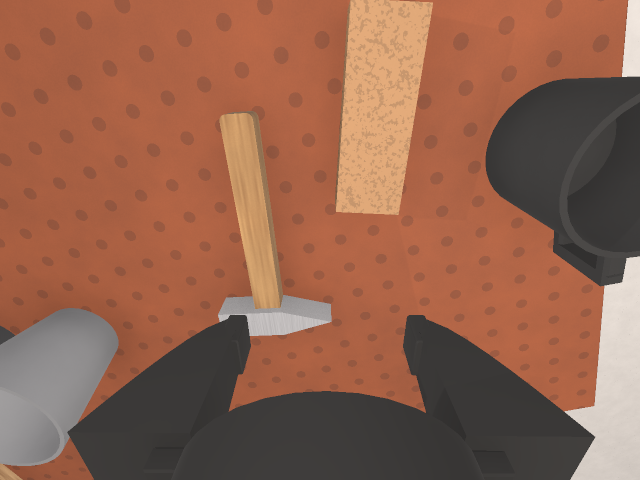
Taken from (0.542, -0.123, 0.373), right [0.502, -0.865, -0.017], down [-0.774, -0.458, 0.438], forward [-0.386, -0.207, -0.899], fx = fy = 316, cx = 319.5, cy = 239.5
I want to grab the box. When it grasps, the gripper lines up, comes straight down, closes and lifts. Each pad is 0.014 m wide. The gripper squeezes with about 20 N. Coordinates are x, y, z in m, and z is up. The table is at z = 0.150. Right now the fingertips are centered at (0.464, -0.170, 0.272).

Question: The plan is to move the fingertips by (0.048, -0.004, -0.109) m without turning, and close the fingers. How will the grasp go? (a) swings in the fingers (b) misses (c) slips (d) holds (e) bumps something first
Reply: d

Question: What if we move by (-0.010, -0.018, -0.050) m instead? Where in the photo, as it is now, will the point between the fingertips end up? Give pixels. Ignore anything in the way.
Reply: (343, 294)

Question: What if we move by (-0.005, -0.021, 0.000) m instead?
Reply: (362, 358)

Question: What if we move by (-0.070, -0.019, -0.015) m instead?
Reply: (291, 409)

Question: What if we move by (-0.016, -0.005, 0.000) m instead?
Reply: (316, 359)
